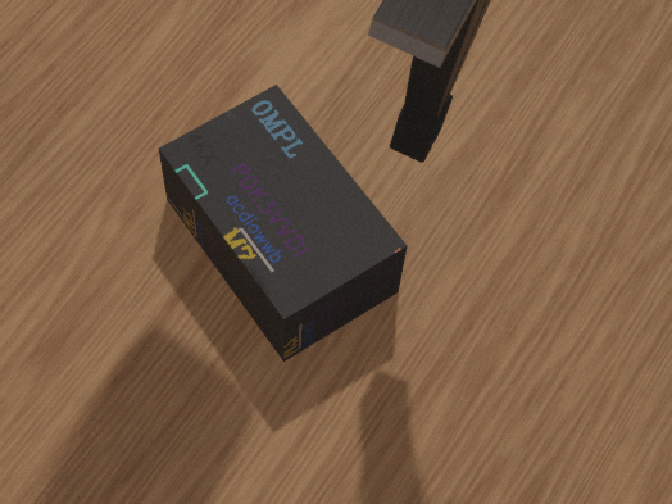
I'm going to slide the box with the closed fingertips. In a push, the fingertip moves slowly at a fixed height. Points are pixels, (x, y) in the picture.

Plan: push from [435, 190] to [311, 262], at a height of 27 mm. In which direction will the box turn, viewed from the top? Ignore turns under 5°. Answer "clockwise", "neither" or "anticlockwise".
clockwise
